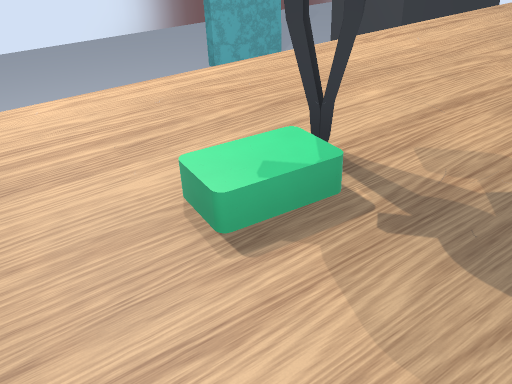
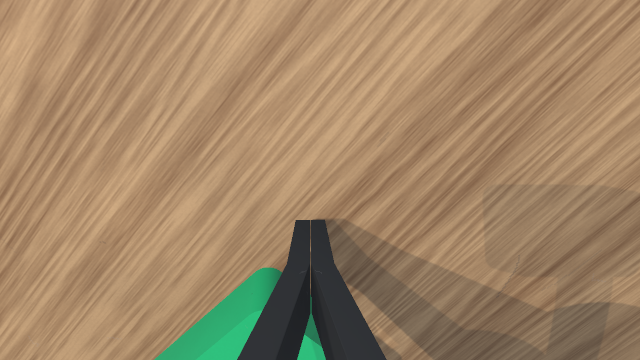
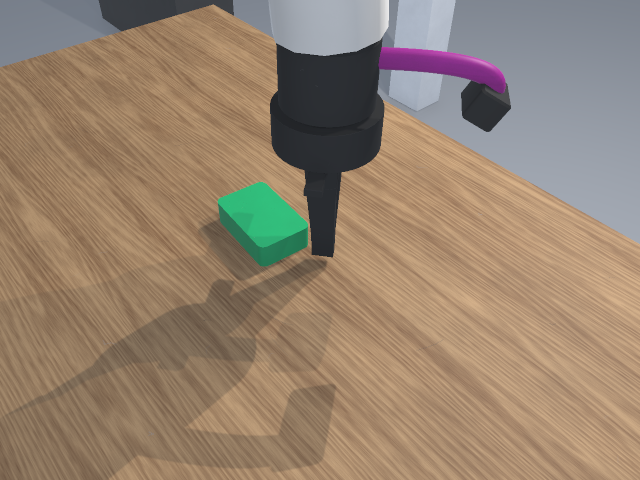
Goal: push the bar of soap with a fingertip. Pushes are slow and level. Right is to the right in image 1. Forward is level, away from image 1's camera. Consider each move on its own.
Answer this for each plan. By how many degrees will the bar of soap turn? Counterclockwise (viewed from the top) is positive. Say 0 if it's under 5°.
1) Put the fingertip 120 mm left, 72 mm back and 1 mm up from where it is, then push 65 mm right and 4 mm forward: 11
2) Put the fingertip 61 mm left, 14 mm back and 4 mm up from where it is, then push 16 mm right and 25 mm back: 0
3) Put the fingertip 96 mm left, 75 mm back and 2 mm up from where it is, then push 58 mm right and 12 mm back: 34
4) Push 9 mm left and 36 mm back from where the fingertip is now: -15
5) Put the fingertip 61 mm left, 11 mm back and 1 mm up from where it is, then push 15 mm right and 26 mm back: 0
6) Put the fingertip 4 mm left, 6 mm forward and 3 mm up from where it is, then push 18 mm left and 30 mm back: 0
